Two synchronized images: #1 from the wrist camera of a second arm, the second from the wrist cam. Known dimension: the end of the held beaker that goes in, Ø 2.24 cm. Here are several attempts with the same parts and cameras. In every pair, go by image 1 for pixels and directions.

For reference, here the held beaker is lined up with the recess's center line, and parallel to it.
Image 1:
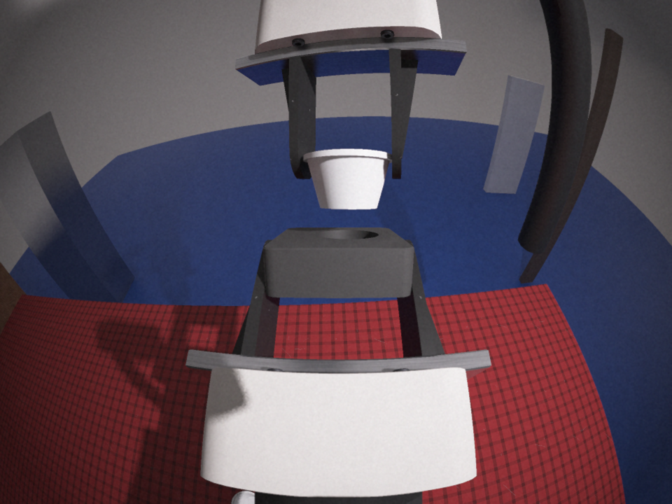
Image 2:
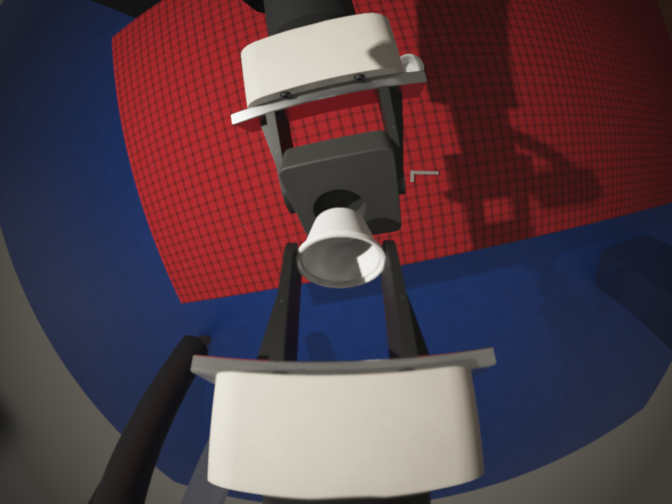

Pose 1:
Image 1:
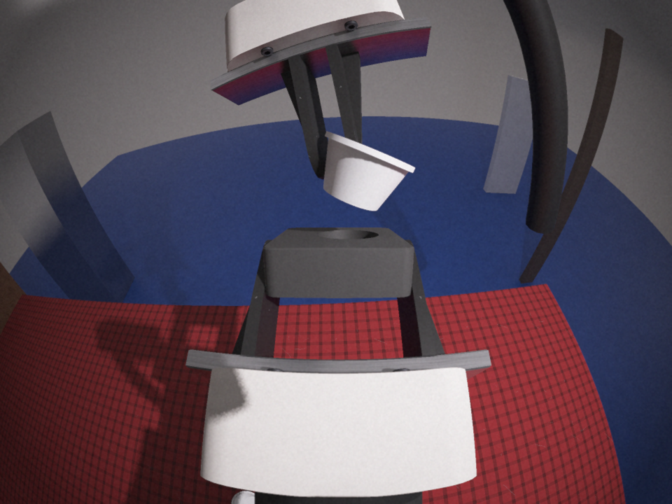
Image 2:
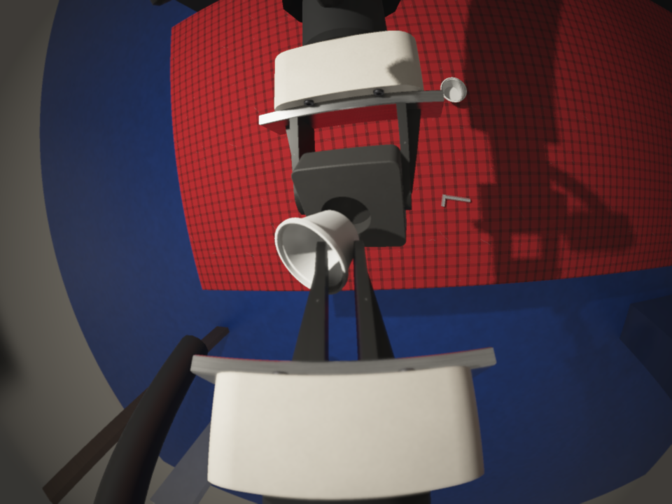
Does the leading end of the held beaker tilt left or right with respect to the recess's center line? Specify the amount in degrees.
21.7° left
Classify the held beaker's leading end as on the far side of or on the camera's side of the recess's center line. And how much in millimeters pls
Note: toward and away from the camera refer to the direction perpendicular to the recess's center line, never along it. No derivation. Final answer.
3.2 mm to the camera's side
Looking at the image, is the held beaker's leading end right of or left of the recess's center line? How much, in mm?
0.9 mm right
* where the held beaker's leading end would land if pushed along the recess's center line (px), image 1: [350, 235]
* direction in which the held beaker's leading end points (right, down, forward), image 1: [-0.36, 0.85, 0.39]

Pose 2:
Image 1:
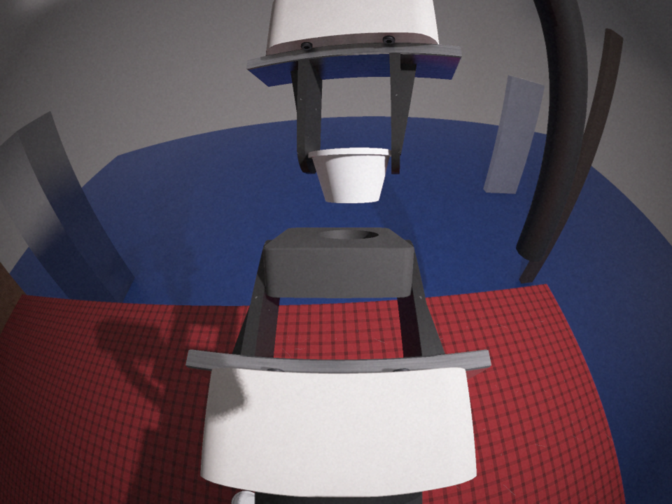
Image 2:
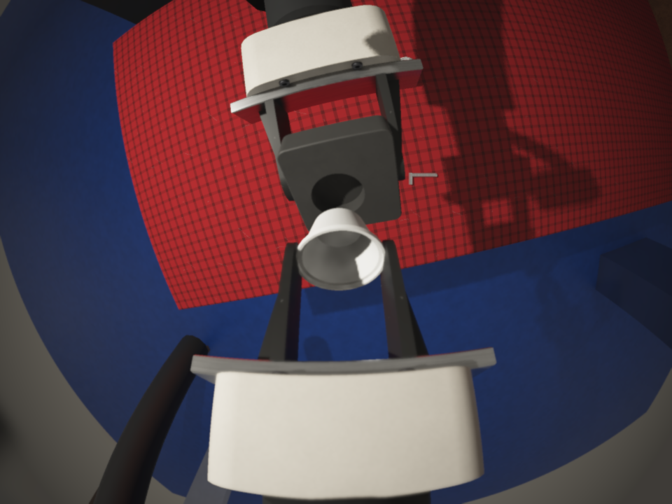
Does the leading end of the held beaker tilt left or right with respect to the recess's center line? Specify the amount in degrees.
1.6° right
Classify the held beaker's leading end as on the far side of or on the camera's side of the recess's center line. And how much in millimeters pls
7.8 mm to the far side
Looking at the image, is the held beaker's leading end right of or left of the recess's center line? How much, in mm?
1.5 mm right
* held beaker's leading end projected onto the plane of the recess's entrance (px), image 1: [351, 231]
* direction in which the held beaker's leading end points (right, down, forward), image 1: [0.03, 0.96, 0.29]

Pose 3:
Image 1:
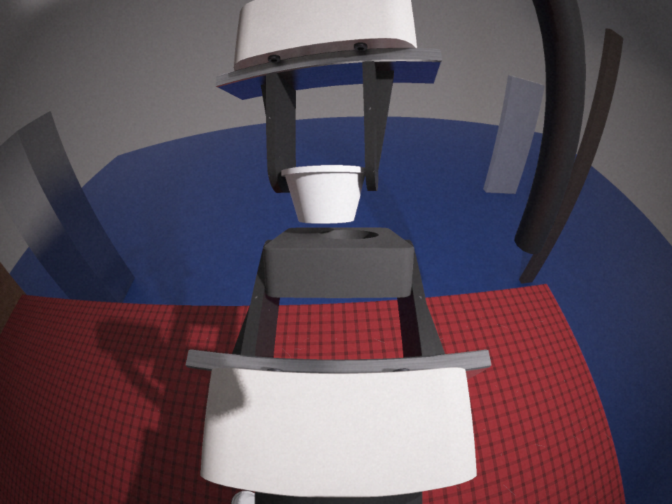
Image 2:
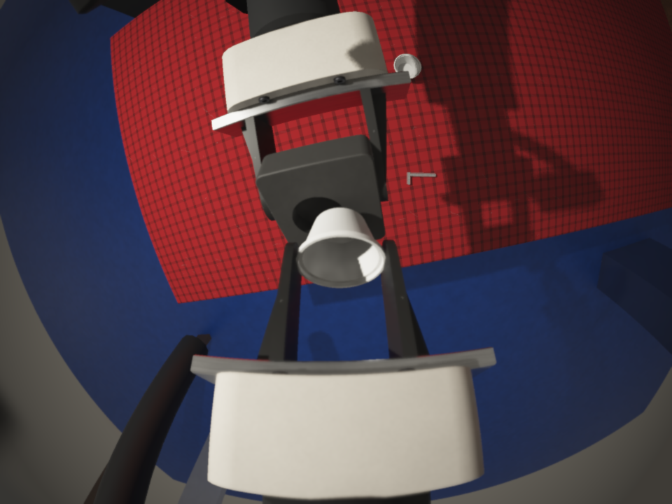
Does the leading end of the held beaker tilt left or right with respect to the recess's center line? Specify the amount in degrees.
0.7° right
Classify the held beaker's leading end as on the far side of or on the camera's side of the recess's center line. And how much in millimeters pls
2.5 mm to the far side
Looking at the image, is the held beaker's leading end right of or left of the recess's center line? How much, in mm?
8.9 mm left
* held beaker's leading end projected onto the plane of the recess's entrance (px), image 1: [326, 233]
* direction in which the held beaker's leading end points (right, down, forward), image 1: [0.01, 0.98, 0.22]
